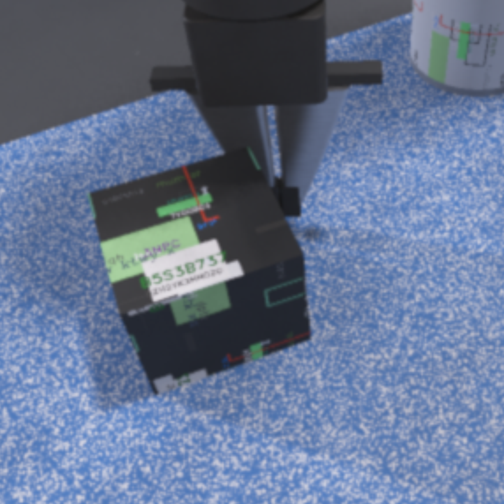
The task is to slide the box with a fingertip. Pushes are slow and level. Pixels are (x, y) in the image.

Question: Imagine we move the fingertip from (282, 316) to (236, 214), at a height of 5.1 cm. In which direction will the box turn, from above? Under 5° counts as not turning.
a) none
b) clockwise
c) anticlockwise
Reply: c
